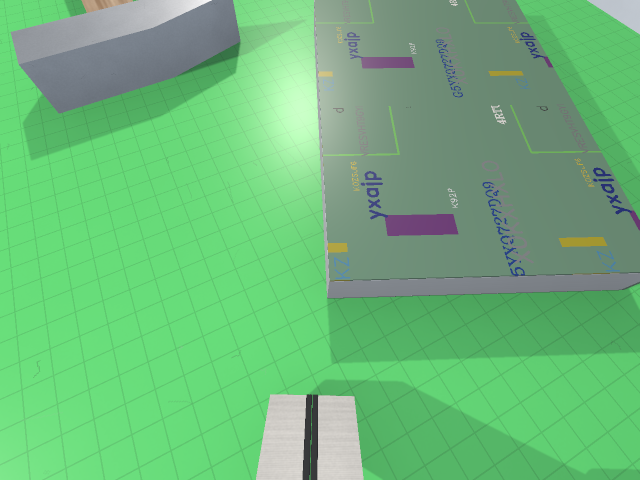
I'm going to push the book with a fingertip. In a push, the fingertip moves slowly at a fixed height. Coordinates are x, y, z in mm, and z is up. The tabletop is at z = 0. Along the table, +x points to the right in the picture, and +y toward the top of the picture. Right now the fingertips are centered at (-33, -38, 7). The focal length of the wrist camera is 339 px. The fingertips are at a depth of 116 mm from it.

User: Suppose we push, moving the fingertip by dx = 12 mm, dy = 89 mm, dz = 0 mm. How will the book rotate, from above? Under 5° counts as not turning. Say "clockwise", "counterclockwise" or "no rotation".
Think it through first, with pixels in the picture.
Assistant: The push goes from (311, 407) to (340, 194).
In the picture, it goes mostly up.
The center of mass is at (440, 116). Projected to the push's height, it's at (438, 121).
The push's line passes left of the center of mass.
Pushing up, left of the center of mass, turns it clockwise.
Answer: clockwise
